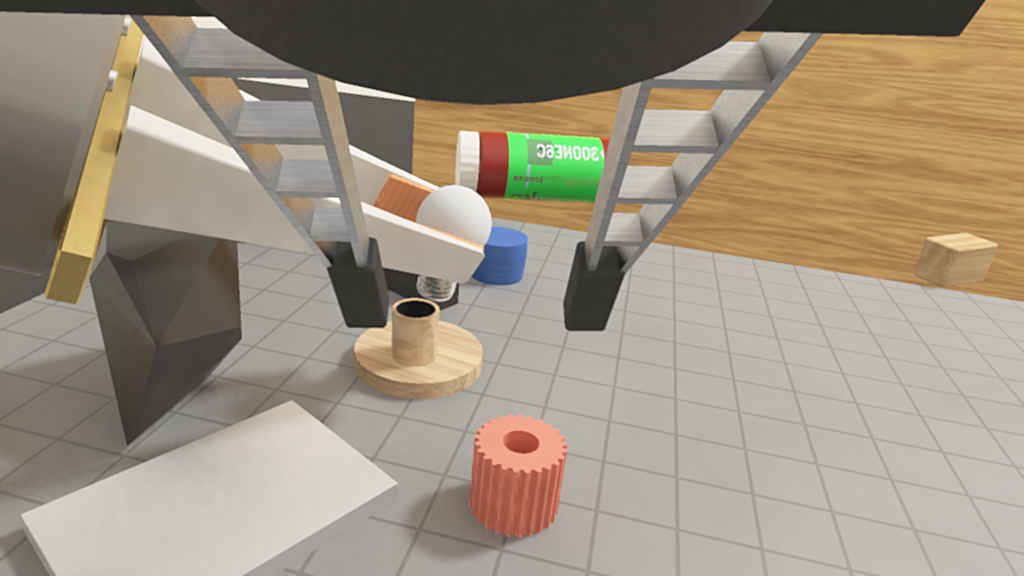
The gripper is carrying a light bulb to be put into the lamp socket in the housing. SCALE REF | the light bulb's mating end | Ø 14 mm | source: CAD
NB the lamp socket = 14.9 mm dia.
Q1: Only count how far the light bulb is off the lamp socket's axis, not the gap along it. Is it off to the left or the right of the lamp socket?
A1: right

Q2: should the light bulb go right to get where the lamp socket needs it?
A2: no

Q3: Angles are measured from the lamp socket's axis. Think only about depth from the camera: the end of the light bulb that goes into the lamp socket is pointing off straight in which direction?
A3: Away from the camera

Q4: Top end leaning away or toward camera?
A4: toward

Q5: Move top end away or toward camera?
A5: away

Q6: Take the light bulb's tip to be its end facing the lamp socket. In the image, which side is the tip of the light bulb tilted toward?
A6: Left

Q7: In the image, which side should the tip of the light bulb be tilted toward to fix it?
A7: Right
